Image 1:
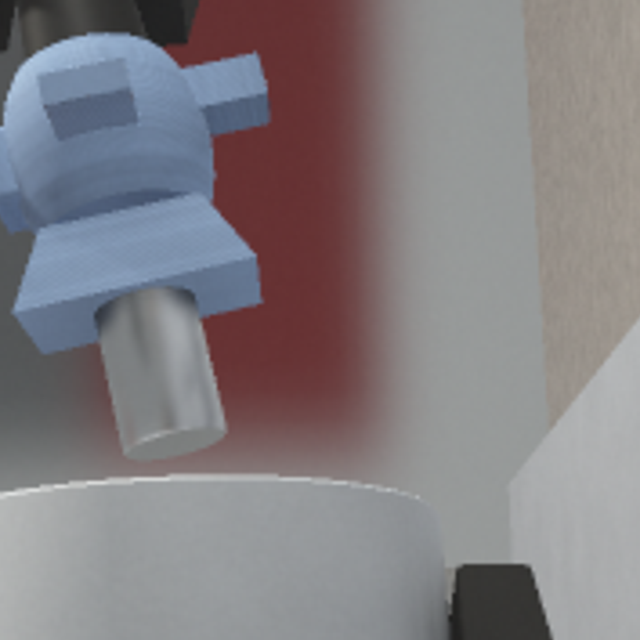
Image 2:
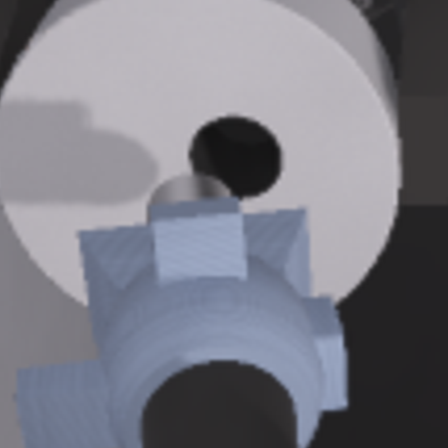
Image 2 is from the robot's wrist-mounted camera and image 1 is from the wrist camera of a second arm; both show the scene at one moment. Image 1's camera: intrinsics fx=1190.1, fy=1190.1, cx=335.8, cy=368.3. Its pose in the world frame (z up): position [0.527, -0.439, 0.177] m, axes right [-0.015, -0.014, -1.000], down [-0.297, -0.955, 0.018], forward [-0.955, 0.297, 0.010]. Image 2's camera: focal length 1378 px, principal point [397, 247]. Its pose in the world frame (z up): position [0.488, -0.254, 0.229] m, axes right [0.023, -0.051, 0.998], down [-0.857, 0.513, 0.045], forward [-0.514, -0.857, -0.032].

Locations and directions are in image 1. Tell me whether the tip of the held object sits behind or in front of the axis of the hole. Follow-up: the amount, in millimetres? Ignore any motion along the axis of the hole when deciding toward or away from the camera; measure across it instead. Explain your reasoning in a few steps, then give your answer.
Image 1: leading end at [176, 444], hole at [127, 528]
Image 2: leading end at [191, 211], hole at [236, 158]
Let g be the gap along the axis, d the offset away from image 1's camera, and s the offset to the right in image 1
s ≈ 5.3 mm
In image 1 it looks 9.0 mm out along the axis: 0.98 g - 0.17 d = 9.0
In image 2 it looks 8.0 mm out along the axis: 0.47 g + 0.81 d + 0.35 s = 8.0
Solving: g = 9.5 mm, d = 2.1 mm
Answer: 2.1 mm behind
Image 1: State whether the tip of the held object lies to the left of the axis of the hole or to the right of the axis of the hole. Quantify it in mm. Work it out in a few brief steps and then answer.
Leading end at [176, 444], hole at [127, 528]
Gap along the axis ≈ 9.5 mm
Pushed straight in, it lands at [177, 530]
Its miss has a component of 50.1 px to the right
Scale that way ≈ 9.52 px/mm
Offset = 50.1 / 9.52 = 5.3 mm
Answer: 5.3 mm right
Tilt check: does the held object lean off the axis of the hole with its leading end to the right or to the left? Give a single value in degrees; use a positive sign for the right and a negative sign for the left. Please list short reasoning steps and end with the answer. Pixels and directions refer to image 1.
Leading end at [176, 444]
50 mm back along its center line: [87, 53]
If it were straight, that would be at [170, 47]
The difference has a component of 83.3 px to the left
At about 8.34 px/mm, that's 83.3 / 8.34 = 10.0 mm
Its tail end leans asin(10.0 / 50) = 12° that way, so its leading end points to the right
Answer: 12
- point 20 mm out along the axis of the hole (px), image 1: [126, 348]
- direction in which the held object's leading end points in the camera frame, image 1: [0.25, 0.93, -0.27]
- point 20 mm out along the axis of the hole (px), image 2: [217, 234]
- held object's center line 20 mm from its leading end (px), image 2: [201, 291]
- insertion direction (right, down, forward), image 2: [0.01, -0.51, 0.86]
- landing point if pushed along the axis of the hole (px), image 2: [201, 177]
